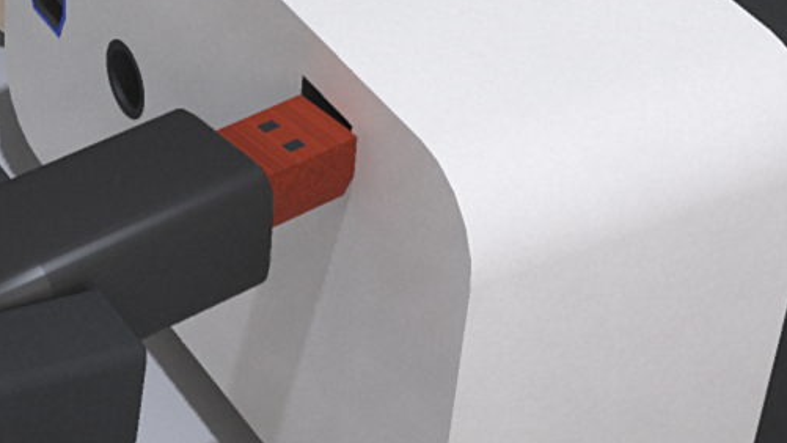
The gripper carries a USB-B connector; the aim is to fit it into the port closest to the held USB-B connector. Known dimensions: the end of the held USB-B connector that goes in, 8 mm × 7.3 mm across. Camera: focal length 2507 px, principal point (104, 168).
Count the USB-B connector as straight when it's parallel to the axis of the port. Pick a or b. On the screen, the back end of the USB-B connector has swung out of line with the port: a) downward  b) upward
a
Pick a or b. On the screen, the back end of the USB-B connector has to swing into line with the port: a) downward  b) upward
b
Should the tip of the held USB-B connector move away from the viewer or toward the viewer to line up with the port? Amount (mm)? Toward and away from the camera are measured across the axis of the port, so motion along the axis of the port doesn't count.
away, 2 mm
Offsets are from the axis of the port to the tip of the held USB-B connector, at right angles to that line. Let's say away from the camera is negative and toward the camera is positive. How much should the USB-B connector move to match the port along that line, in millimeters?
-2 mm
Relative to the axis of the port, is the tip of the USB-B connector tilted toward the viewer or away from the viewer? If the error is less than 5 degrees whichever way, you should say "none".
away
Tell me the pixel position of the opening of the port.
(323, 135)
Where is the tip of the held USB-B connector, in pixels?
(328, 147)
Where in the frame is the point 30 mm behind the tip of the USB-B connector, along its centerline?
(56, 268)
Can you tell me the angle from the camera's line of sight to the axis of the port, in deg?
63 degrees
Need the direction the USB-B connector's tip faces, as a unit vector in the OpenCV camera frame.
[0.81, -0.35, 0.47]
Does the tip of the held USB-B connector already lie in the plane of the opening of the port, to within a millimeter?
yes
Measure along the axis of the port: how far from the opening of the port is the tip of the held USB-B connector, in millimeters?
1 mm
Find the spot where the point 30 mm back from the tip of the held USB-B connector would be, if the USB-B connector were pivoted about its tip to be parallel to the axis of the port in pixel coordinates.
(28, 236)
